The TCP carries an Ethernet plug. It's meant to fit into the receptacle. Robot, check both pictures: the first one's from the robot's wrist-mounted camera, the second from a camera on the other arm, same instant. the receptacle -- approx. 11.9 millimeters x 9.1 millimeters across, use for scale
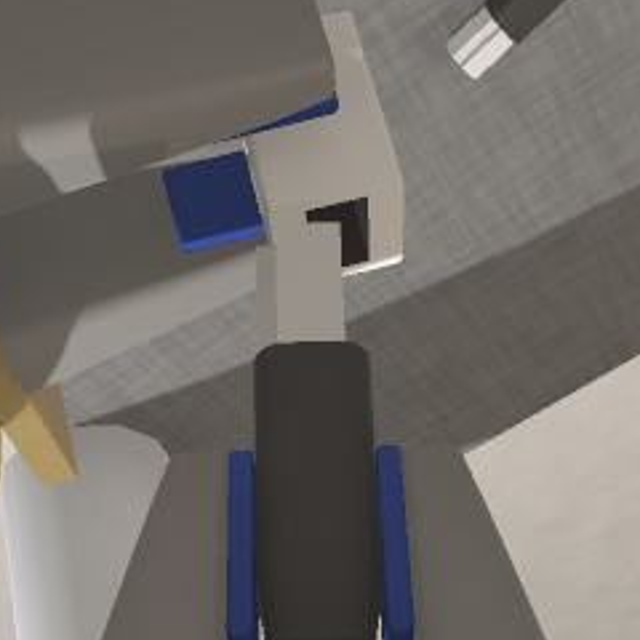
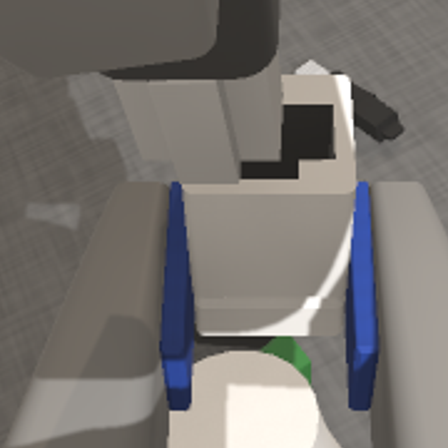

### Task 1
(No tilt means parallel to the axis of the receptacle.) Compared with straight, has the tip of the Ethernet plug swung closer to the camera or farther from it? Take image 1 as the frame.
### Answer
farther
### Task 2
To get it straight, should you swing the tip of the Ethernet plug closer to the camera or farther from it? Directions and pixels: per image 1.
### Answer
closer
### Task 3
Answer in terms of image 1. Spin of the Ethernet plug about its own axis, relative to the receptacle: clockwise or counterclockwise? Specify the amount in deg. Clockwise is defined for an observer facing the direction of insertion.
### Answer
Clockwise, 3.2 deg
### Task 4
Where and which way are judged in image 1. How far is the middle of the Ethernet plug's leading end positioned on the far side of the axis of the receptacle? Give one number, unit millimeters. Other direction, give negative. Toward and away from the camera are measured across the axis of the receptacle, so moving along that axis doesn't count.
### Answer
-5
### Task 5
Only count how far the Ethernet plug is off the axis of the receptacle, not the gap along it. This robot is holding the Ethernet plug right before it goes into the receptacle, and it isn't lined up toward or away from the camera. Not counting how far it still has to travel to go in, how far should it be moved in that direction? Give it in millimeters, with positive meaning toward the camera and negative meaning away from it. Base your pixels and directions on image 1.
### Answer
-5 mm
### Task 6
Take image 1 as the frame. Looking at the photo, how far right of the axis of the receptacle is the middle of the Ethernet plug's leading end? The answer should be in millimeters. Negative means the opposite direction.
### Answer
-4
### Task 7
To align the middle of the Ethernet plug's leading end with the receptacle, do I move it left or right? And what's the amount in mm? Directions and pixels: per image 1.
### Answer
Right, 4 mm
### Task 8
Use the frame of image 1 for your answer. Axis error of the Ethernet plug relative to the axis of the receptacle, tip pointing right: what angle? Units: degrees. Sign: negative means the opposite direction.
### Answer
10.7
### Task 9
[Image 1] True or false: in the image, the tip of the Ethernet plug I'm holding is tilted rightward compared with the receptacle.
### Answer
True
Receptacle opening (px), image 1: (338, 237)
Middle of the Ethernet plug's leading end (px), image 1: (308, 258)
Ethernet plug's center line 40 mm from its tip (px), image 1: (319, 605)
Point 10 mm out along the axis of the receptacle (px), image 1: (360, 313)
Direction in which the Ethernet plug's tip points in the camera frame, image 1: [-0.03, -0.92, 0.38]
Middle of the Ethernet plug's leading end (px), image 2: (214, 128)
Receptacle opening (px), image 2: (269, 131)
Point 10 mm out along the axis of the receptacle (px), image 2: (268, 48)
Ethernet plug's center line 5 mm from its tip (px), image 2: (206, 95)
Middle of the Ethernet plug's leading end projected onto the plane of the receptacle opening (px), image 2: (216, 167)
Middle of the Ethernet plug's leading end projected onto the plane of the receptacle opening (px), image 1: (298, 220)
